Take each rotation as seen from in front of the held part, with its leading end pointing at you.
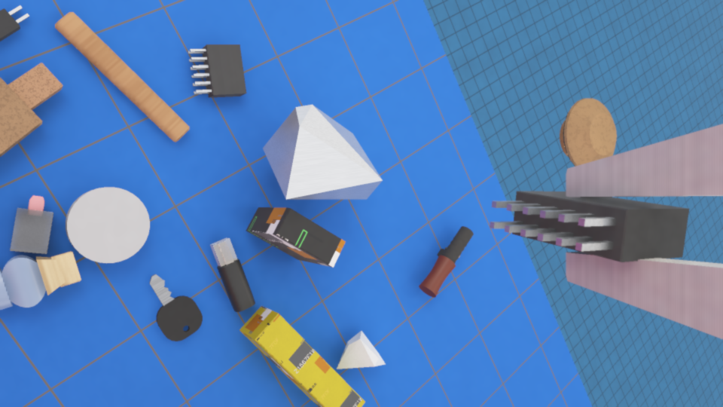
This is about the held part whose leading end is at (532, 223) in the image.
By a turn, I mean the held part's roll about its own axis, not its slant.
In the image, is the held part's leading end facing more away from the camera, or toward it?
toward

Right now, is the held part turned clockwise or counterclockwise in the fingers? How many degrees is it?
8° clockwise
